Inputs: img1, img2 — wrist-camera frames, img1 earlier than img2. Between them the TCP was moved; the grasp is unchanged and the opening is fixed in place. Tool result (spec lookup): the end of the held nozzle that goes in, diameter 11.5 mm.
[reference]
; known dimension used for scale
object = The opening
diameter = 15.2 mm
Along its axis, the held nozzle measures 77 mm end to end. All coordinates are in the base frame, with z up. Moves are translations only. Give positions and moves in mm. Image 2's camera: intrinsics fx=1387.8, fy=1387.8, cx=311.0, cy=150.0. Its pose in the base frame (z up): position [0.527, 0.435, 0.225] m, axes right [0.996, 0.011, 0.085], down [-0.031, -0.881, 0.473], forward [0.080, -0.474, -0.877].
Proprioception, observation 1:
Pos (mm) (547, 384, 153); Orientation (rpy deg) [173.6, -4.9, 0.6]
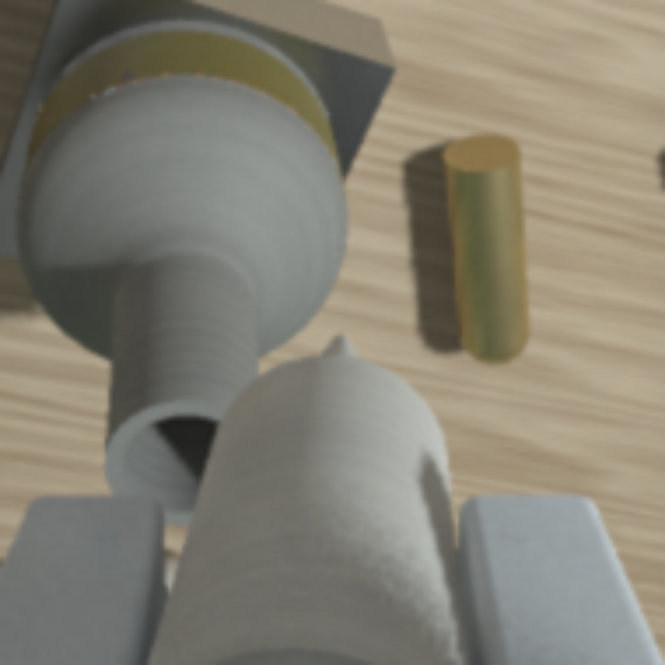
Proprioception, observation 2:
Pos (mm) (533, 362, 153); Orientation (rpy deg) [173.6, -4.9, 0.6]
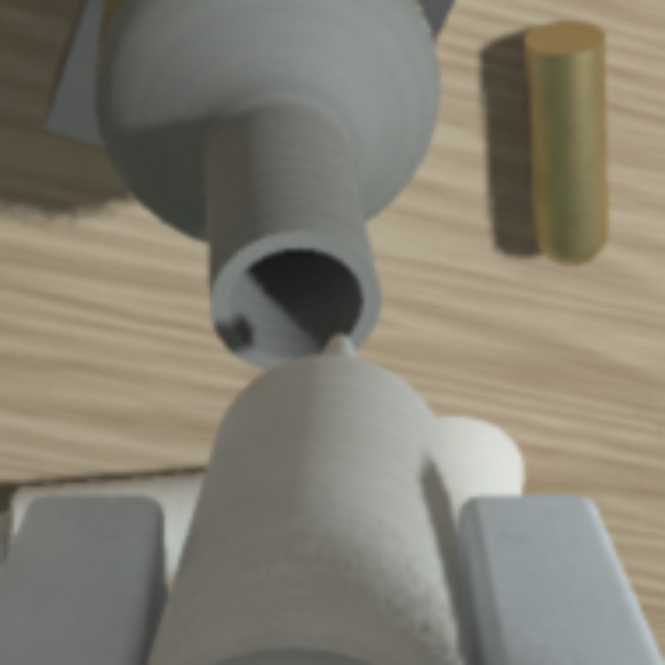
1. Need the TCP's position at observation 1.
(547, 384, 153)

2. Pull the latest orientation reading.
[173.6, -4.9, 0.6]
